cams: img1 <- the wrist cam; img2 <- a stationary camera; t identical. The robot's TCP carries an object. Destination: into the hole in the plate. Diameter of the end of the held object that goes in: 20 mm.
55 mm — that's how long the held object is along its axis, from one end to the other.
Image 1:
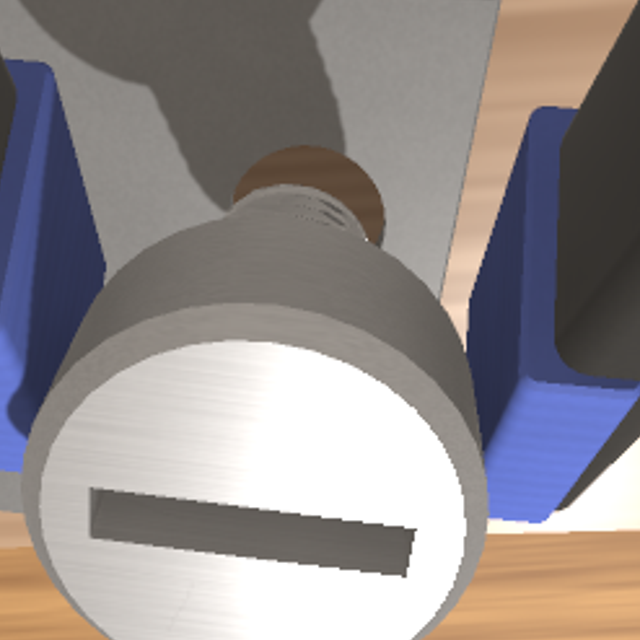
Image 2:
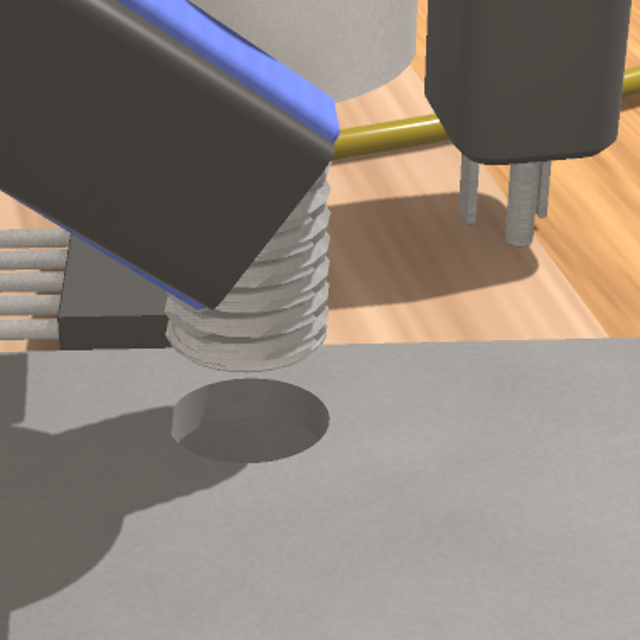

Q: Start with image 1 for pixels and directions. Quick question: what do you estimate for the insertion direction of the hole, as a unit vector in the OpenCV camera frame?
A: [0.08, -0.57, 0.82]

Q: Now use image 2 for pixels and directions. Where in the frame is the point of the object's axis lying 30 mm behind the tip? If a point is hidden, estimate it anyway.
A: [243, 96]

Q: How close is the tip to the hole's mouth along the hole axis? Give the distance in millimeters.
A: 13 mm

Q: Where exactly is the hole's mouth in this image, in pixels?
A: [248, 419]

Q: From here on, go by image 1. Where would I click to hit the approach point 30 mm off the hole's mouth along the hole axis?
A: [290, 327]

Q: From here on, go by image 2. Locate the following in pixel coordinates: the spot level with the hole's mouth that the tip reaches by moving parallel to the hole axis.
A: [248, 424]

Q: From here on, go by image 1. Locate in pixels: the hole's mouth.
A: [306, 224]

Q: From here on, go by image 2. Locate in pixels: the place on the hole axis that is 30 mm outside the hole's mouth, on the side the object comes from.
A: [244, 197]

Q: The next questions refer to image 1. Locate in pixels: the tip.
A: [291, 262]

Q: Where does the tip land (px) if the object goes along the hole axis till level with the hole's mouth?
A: [297, 223]

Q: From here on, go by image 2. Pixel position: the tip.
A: [247, 335]

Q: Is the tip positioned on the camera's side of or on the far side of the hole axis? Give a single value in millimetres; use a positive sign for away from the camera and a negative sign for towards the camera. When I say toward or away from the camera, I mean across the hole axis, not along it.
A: -1

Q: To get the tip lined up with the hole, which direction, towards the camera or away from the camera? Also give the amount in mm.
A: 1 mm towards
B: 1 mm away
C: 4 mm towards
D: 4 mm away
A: B

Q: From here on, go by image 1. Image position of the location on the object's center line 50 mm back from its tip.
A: [255, 497]

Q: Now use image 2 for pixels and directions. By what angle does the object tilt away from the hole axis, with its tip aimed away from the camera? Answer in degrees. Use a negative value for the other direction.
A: 0

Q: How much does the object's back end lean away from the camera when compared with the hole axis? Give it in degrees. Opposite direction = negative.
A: 0

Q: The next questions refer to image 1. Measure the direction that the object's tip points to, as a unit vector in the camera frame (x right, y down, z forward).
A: [0.07, -0.57, 0.82]

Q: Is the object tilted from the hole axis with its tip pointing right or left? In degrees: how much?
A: 0 degrees
